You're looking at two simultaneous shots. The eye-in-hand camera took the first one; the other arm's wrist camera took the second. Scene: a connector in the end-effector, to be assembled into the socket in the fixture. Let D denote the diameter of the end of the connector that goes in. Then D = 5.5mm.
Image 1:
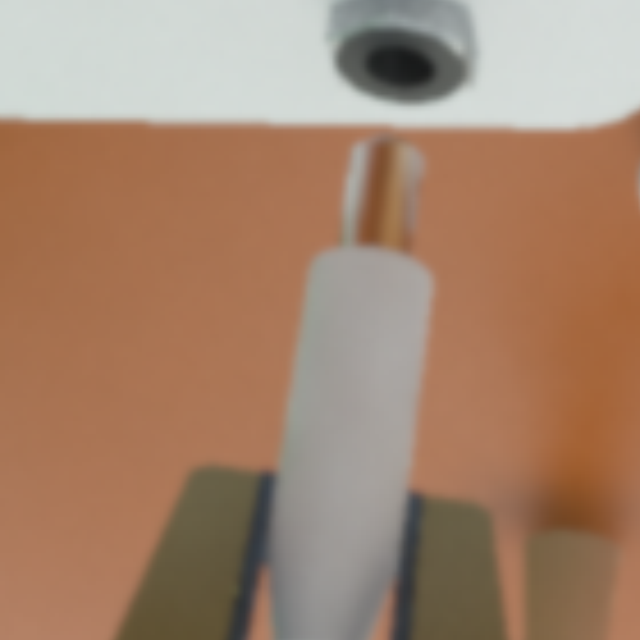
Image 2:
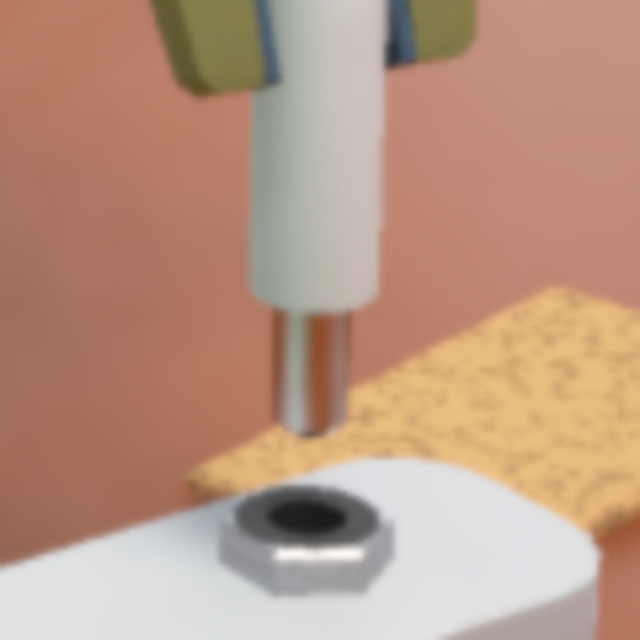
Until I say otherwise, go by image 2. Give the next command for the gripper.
It's lined up and straight, so guide it straight in.
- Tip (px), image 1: (389, 149)
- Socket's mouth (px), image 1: (400, 66)
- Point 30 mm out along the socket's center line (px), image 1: (349, 420)
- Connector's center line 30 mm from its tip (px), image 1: (336, 520)
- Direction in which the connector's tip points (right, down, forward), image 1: [0.11, -0.89, 0.44]
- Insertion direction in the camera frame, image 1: [0.12, -0.89, 0.44]
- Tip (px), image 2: (309, 426)
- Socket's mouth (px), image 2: (307, 517)
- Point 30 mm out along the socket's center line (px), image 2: (314, 137)
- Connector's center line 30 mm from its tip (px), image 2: (318, 39)
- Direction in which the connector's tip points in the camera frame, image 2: [0.07, 0.93, 0.35]
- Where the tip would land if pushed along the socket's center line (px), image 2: (308, 518)
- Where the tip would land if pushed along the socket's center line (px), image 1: (400, 67)
